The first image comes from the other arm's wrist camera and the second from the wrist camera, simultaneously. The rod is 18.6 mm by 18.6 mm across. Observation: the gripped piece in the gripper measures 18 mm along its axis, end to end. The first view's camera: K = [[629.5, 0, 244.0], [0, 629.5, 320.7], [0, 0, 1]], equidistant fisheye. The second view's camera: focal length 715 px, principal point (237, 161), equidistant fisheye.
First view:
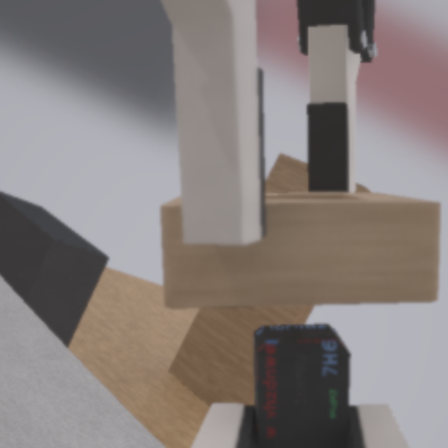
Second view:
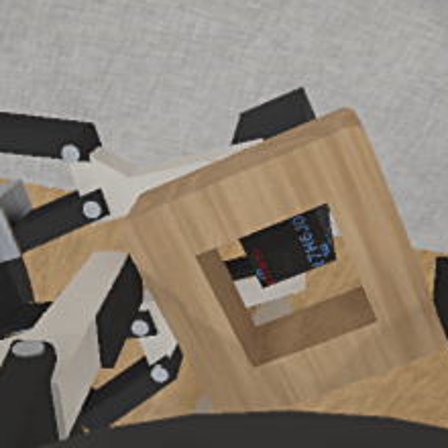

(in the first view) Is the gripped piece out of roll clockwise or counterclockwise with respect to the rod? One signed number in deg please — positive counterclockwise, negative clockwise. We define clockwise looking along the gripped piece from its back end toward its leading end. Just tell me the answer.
0
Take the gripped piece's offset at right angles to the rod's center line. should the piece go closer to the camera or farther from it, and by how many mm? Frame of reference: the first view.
closer to the camera, 1.5 mm
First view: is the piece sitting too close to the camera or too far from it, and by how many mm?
too far from the camera, 1.5 mm
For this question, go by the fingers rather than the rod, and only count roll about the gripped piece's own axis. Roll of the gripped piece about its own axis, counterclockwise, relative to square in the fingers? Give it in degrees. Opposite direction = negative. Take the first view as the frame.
+24
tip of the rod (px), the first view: (299, 332)
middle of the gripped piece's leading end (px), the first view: (291, 281)
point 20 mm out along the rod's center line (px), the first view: (298, 237)
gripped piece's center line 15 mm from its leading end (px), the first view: (291, 209)
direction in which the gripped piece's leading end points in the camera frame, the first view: [0.02, 0.97, 0.23]
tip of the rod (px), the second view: (283, 243)
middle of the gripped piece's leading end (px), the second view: (287, 254)
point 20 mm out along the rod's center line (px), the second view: (282, 281)
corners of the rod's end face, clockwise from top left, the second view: (240, 227), (300, 203), (325, 259), (266, 282)
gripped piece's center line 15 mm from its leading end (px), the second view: (288, 284)
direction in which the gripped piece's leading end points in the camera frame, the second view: [0.06, -0.26, 0.96]
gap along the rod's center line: 10.7 mm
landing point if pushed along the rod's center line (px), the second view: (287, 235)
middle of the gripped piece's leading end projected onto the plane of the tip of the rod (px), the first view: (292, 331)
